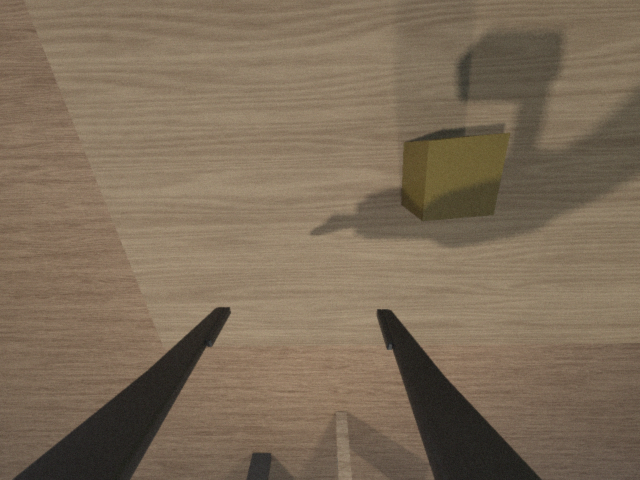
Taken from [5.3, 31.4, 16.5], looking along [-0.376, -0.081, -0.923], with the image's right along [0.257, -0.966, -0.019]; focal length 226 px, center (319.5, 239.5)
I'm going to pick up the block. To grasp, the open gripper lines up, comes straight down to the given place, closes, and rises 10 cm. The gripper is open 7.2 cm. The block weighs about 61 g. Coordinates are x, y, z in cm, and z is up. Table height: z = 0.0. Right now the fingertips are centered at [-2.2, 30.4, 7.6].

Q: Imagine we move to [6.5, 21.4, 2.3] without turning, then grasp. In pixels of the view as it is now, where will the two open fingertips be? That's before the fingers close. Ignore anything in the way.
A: [429, 172] and [550, 172]

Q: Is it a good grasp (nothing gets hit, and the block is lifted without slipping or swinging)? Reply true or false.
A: false
